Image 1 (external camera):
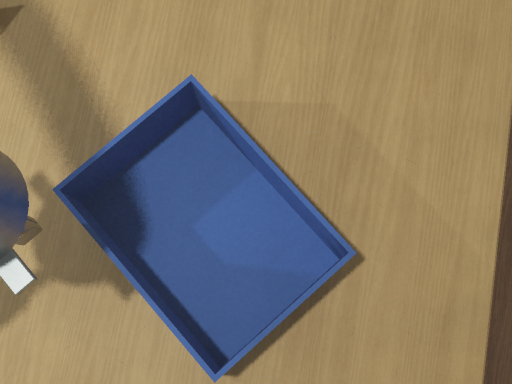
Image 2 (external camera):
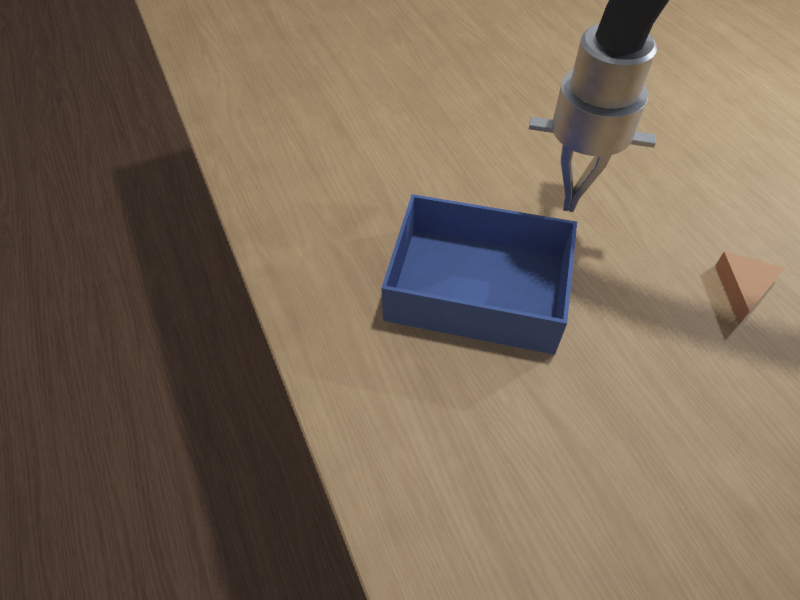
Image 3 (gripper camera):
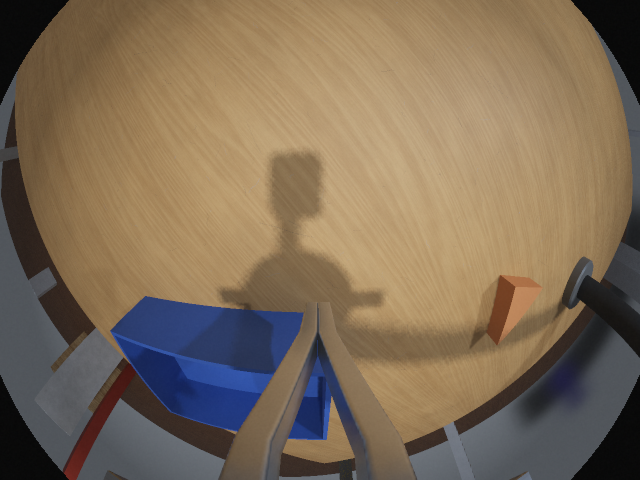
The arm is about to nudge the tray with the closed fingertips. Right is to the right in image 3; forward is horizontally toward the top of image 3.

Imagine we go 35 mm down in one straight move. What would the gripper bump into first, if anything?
Nothing
